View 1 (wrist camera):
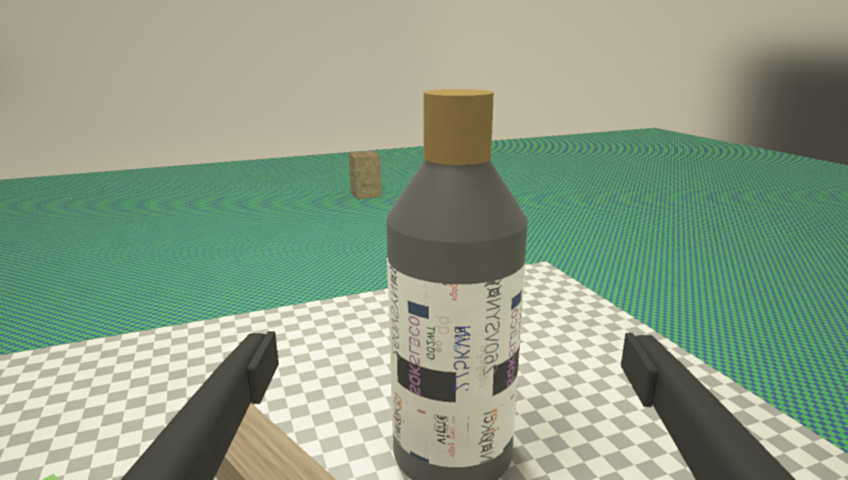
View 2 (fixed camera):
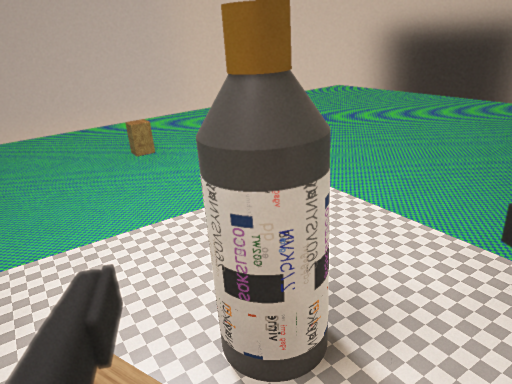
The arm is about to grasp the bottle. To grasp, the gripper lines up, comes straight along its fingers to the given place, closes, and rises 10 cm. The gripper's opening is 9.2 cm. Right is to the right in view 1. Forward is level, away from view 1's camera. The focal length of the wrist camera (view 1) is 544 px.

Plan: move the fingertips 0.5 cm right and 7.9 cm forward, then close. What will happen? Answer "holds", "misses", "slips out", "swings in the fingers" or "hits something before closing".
slips out
